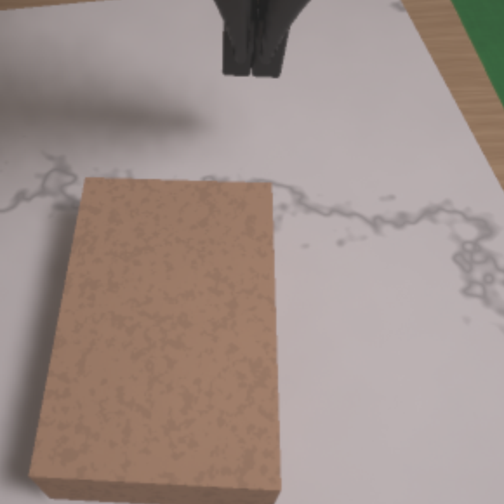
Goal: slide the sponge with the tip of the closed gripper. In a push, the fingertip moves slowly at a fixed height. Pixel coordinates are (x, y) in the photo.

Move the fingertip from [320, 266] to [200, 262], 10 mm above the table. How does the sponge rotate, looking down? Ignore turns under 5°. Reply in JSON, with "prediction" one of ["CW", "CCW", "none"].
{"prediction": "CCW"}
